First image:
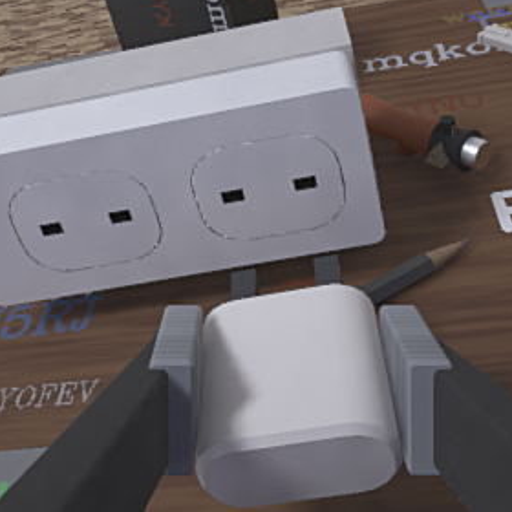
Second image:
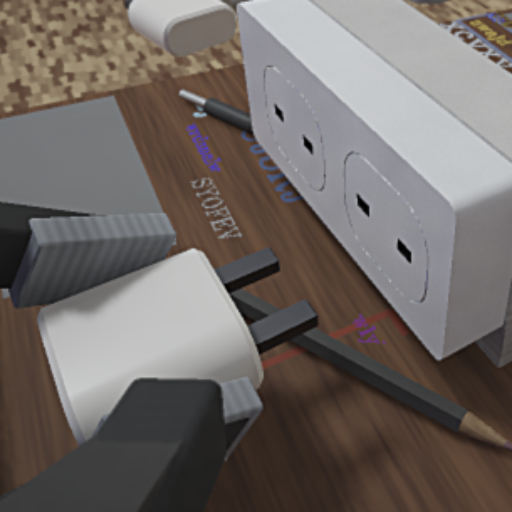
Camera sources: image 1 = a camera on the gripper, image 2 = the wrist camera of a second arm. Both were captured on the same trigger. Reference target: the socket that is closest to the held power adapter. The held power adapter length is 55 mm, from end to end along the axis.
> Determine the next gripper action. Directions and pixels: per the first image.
Shift the held power adapter 3.6 mm to the left and 3.3 mm toward the viewer. Then guide it straight in.
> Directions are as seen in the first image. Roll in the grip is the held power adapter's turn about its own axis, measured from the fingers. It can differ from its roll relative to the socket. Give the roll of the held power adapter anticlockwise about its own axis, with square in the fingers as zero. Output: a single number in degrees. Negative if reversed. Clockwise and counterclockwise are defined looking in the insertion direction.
13
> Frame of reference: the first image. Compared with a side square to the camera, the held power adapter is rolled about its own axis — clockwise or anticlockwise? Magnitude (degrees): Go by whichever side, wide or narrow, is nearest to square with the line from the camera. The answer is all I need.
anticlockwise, 9°
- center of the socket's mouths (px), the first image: [268, 189]
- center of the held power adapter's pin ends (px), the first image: [285, 267]
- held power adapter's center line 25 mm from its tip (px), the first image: [290, 346]
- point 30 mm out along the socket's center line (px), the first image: [271, 262]
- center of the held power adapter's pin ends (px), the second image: [293, 284]
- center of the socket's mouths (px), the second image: [382, 227]
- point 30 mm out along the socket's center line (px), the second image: [282, 268]
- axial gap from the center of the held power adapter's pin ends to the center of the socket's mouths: 28.7 mm
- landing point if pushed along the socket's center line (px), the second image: [388, 243]
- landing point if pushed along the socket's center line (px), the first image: [281, 198]
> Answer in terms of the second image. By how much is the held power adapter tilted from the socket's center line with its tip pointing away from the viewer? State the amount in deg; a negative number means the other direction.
-1
